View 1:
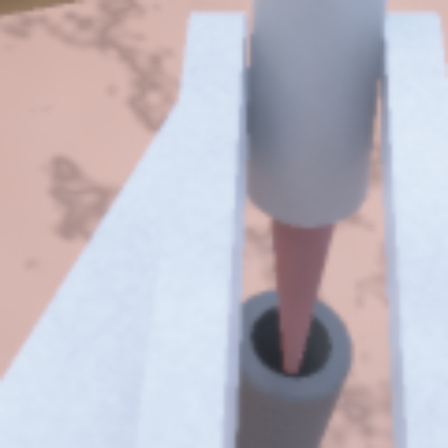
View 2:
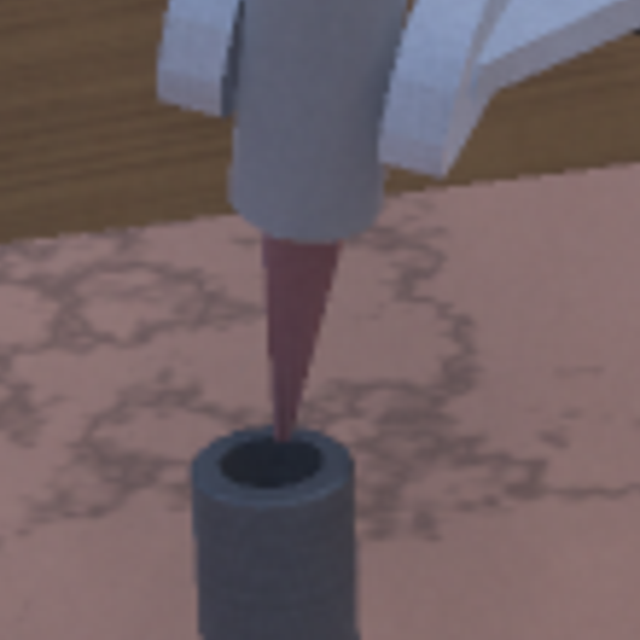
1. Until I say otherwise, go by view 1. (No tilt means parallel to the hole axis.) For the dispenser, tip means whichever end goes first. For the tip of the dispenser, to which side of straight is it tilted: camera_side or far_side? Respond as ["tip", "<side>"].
["tip", "camera_side"]

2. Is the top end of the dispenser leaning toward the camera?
No

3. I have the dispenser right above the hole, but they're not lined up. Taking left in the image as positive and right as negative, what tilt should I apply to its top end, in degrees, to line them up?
-11°

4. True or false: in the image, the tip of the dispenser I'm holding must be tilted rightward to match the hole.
False

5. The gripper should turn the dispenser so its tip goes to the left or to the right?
So the tip goes to the left.

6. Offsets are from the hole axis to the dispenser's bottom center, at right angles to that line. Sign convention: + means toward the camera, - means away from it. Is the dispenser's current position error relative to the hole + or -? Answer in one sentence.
The error is +.

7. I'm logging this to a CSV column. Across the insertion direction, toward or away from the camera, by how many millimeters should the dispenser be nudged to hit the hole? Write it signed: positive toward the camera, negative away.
-3.4
